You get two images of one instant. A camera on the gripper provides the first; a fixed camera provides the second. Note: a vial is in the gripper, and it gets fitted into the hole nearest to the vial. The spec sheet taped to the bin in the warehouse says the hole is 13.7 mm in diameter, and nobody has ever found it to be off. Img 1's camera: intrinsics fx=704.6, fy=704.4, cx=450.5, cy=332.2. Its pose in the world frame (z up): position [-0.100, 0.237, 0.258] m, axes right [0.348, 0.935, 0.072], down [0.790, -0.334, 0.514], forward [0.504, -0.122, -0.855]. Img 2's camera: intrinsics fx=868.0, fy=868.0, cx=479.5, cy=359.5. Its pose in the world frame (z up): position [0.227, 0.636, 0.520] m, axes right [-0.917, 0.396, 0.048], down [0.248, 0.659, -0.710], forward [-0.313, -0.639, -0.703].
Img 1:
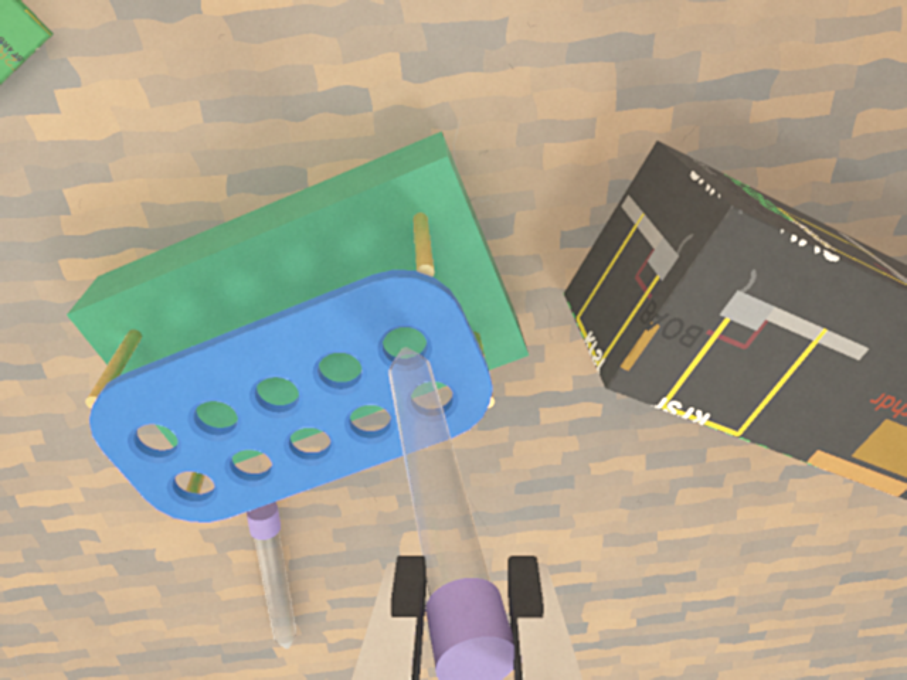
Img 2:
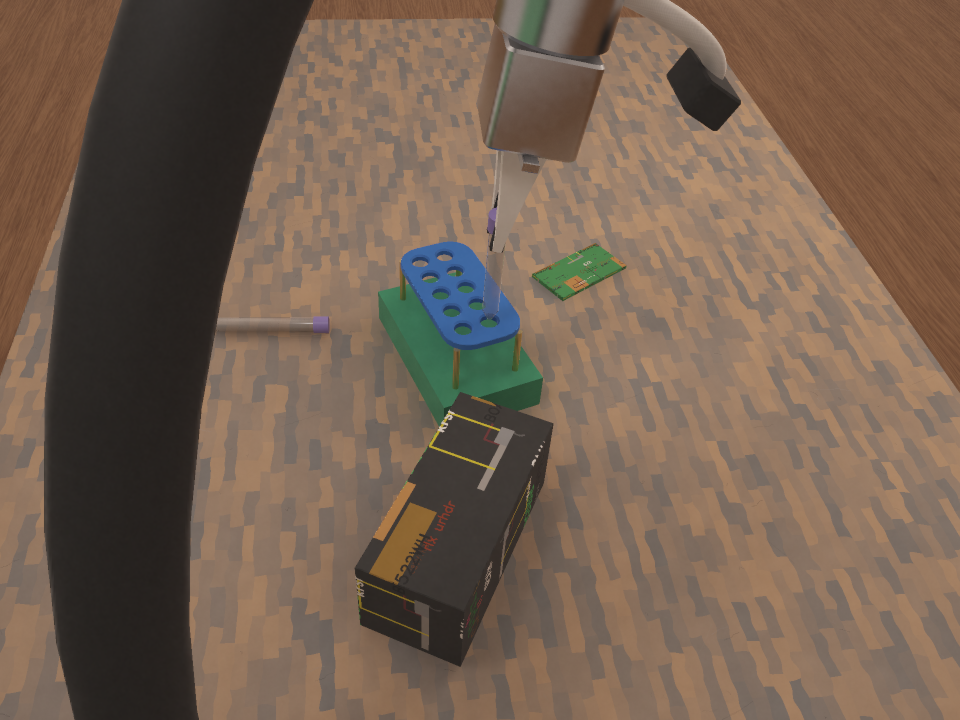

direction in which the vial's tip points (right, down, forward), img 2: [-0.06, 0.63, 0.77]
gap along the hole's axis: 1.6 mm

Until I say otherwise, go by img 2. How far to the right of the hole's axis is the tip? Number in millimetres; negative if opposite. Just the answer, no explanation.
0.1
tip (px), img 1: (405, 351)
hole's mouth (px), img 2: (489, 320)
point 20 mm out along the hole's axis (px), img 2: (490, 300)

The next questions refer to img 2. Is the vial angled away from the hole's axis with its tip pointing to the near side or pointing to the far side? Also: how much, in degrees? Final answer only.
6° to the far side

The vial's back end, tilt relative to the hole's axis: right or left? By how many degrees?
1° right

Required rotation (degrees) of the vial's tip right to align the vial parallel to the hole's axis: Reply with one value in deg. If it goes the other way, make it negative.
1
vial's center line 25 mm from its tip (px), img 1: (416, 400)
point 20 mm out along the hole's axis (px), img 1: (406, 387)
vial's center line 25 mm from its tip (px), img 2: (491, 296)
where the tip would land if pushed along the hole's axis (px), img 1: (405, 348)
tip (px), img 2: (489, 318)
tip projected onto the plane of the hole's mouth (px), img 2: (489, 320)
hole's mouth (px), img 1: (404, 348)
